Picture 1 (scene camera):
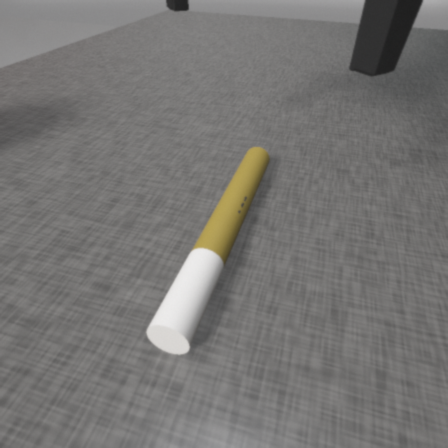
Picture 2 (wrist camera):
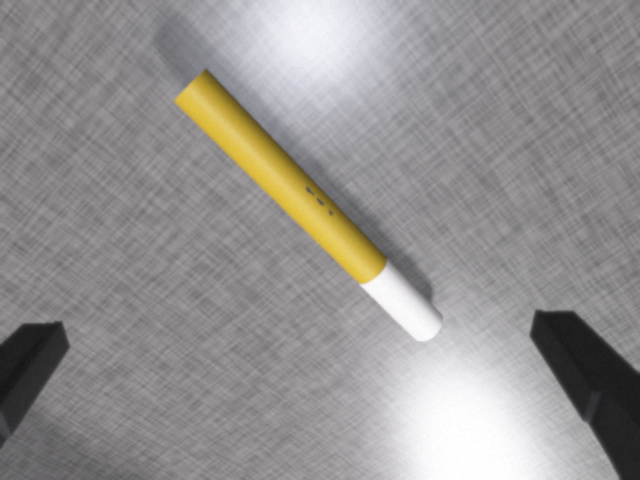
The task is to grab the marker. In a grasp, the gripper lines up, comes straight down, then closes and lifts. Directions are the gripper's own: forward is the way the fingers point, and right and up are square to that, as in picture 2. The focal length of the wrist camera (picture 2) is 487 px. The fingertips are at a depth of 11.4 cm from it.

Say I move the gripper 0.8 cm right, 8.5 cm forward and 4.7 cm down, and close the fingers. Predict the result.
It's held firmly, and lifts cleanly.

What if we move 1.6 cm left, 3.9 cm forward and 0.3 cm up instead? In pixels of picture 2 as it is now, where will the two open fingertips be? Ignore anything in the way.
(69, 245) and (429, 238)

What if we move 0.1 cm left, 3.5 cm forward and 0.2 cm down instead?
(116, 265) and (480, 257)

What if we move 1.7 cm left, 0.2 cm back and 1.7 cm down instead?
(12, 393) and (454, 382)
